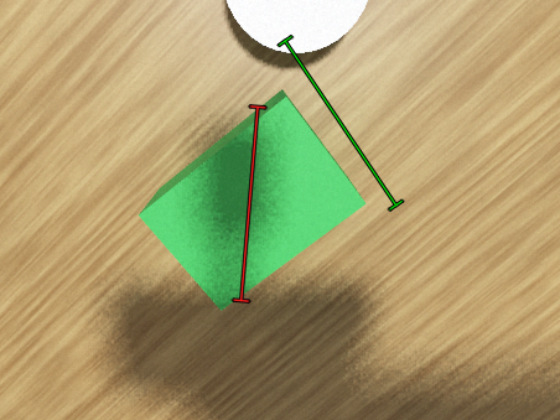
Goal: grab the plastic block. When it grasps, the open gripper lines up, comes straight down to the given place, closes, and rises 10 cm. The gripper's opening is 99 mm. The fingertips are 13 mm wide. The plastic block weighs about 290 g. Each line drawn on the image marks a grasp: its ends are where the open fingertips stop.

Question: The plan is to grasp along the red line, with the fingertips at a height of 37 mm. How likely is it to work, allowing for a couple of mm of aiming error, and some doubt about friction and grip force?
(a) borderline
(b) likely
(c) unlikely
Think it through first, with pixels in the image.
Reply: Open fingertips: [241, 300] and [257, 106]
Way in: a finger hits the plastic block at [267, 111].
Answer: c
